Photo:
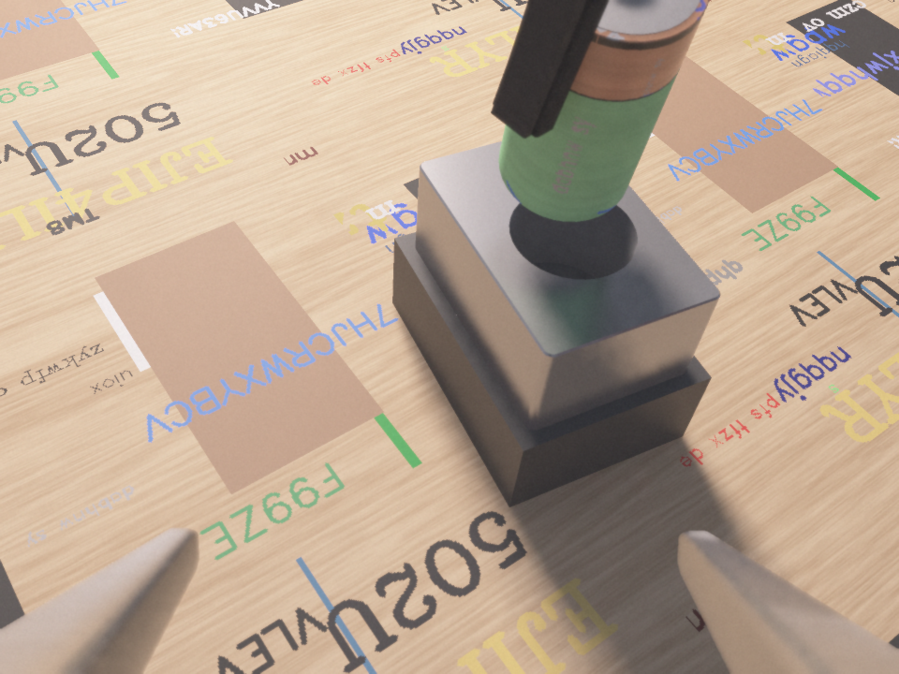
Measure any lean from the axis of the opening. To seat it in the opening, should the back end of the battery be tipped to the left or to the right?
left
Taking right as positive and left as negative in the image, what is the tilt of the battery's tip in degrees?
-4°
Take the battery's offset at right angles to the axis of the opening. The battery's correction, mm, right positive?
5.9 mm
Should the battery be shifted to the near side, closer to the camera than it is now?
Yes
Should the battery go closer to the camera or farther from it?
Closer
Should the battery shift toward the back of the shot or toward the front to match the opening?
Toward the front
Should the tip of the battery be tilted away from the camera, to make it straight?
No
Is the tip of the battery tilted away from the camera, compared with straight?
Yes
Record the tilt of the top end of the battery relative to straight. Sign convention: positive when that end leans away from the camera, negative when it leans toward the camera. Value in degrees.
-13°
